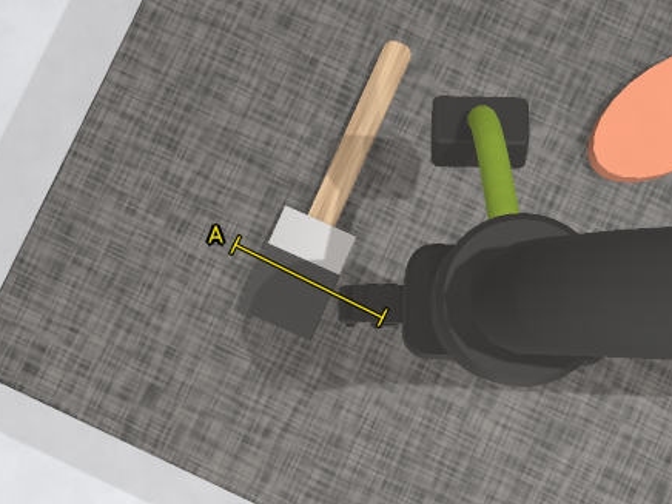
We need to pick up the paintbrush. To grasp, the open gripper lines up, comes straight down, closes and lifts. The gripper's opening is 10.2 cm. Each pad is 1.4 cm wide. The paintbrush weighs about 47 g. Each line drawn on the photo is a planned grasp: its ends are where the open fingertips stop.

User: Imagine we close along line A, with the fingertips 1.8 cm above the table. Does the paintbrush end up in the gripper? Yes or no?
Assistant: No
